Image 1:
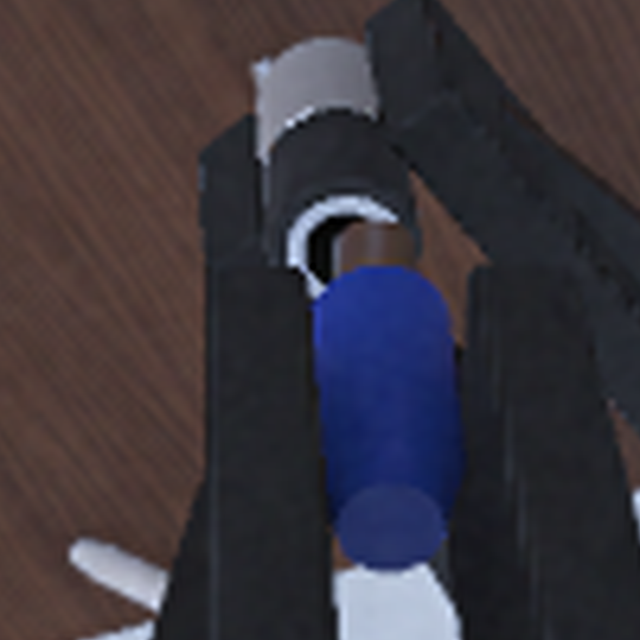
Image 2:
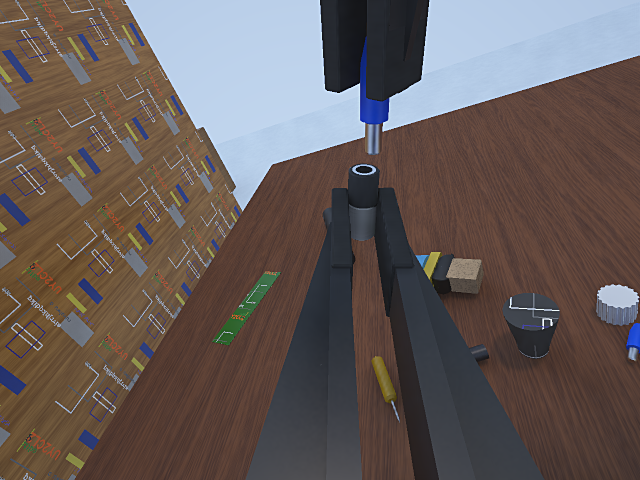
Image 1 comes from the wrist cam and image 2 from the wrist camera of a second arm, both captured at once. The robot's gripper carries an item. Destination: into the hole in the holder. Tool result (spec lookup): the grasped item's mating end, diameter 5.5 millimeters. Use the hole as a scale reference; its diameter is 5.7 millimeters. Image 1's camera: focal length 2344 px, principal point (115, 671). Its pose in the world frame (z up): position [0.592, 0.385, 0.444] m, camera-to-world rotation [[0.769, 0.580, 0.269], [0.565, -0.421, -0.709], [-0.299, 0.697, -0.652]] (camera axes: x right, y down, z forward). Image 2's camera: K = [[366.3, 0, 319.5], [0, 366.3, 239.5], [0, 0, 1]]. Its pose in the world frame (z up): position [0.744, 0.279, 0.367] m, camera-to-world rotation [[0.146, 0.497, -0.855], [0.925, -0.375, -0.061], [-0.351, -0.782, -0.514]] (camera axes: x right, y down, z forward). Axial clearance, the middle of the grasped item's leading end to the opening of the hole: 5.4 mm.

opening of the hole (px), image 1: (345, 251)
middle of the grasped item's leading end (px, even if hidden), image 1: (374, 251)
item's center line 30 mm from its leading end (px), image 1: (387, 492)
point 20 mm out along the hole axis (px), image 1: (364, 395)
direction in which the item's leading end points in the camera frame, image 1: [0.06, -0.59, 0.81]
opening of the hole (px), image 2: (364, 169)
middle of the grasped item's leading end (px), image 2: (373, 152)
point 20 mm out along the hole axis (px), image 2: (367, 108)
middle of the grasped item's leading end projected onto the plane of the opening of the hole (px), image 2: (372, 168)
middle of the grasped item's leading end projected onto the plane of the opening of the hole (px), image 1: (368, 215)

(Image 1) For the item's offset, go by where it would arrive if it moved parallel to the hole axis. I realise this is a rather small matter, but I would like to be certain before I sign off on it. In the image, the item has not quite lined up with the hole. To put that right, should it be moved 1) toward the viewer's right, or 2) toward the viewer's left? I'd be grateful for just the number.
2

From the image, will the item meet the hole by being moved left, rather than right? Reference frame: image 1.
Yes

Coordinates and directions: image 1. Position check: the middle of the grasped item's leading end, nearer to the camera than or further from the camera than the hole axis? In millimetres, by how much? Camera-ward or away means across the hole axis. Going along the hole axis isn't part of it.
nearer, 2.3 mm

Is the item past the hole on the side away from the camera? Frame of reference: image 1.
No

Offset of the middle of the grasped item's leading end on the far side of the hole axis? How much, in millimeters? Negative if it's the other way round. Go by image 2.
1.4

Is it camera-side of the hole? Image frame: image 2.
No.
